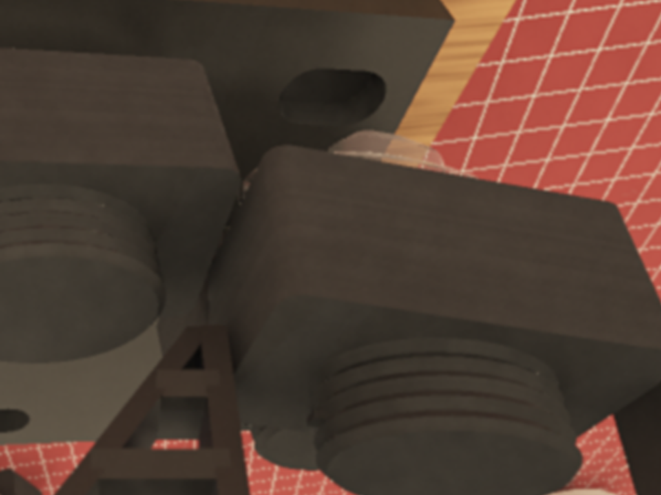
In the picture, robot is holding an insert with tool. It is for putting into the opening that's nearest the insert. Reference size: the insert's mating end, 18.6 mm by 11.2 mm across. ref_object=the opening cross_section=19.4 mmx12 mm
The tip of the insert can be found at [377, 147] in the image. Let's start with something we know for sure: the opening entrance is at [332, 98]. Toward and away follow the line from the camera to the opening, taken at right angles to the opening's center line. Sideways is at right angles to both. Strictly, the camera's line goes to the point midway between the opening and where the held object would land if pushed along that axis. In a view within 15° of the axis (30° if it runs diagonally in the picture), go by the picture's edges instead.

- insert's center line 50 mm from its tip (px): [443, 449]
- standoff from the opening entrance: 17 mm
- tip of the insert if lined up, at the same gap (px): [366, 165]
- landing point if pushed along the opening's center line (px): [341, 80]
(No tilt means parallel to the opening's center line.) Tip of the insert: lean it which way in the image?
Left
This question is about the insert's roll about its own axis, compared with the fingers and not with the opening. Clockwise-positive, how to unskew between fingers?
-10°
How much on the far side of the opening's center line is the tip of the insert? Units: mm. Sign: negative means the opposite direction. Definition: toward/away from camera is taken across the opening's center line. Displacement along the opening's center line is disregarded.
-3
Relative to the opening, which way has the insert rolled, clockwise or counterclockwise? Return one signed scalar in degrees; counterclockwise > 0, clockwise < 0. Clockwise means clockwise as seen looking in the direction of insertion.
-1
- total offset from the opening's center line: 4 mm
